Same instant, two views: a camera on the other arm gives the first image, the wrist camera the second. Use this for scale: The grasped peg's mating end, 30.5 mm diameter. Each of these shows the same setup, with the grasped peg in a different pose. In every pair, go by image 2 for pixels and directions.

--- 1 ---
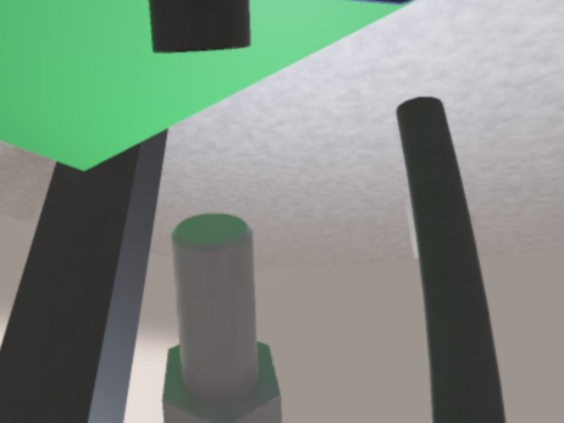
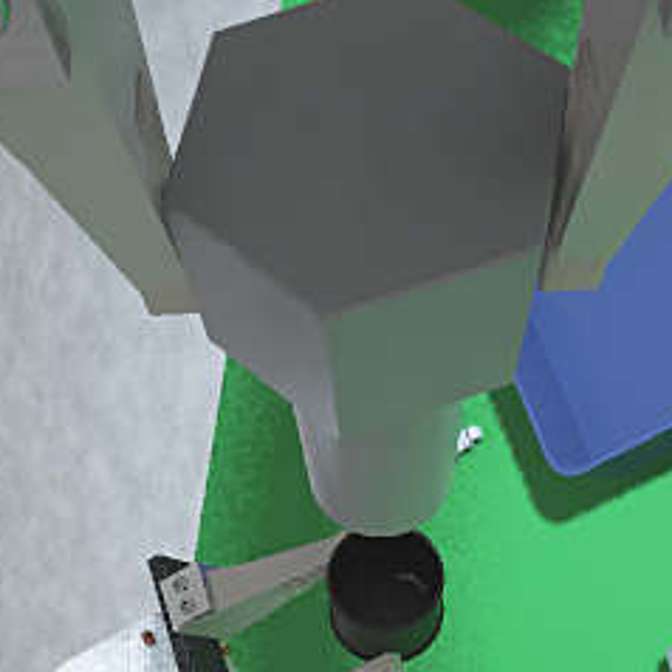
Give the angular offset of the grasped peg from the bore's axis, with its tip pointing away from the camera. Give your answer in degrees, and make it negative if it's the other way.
0

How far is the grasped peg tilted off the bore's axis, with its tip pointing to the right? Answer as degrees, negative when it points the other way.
0

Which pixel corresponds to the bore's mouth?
(385, 575)

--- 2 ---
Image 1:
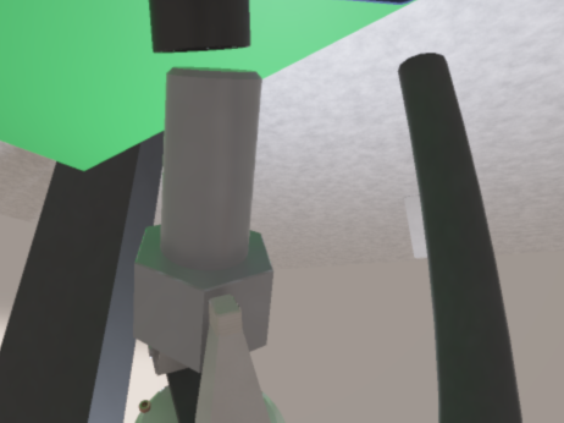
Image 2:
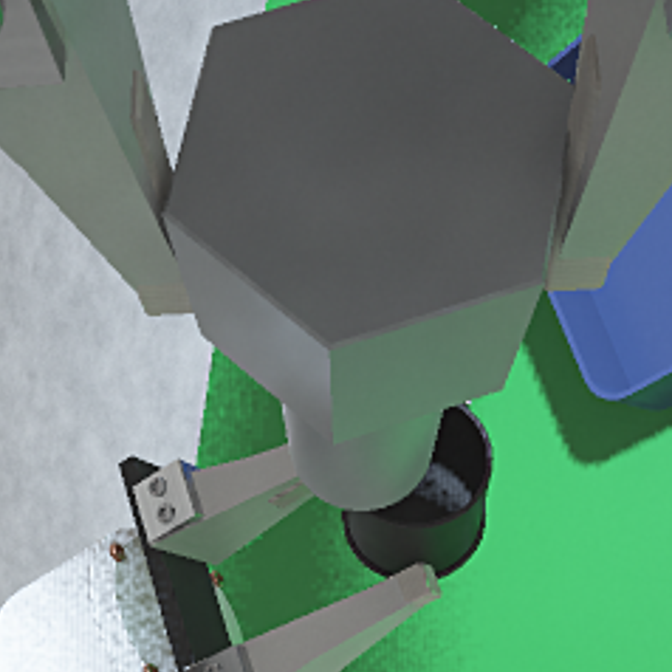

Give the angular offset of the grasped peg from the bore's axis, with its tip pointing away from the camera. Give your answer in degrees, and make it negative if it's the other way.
6

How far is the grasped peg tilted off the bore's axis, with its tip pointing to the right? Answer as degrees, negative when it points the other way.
-3

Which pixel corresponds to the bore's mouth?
(416, 457)
